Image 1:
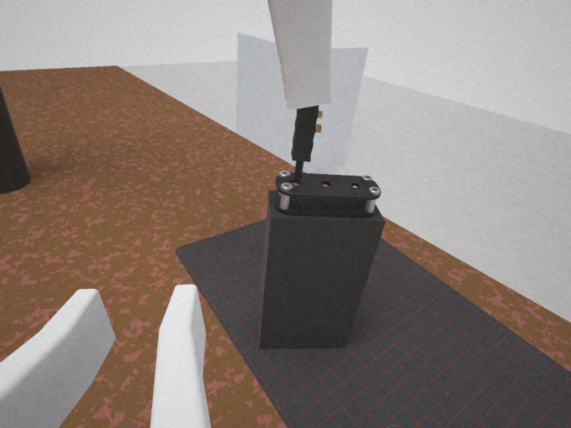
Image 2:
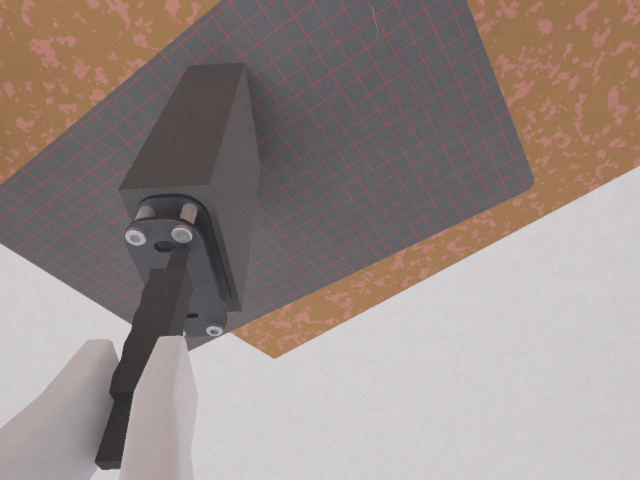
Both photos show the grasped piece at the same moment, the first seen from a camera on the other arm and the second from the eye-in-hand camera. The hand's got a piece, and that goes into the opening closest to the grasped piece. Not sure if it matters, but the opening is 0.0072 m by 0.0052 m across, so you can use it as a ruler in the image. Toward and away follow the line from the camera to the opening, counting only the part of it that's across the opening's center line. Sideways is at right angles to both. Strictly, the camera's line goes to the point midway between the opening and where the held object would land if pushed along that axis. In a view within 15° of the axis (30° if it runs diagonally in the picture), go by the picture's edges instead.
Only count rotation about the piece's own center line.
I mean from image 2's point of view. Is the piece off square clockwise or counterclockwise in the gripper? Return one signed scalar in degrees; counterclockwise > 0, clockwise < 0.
-1
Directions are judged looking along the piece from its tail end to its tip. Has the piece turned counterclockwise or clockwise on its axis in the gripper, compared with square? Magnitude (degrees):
1 degree clockwise
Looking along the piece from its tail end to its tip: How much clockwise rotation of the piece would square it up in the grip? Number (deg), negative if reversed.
-1
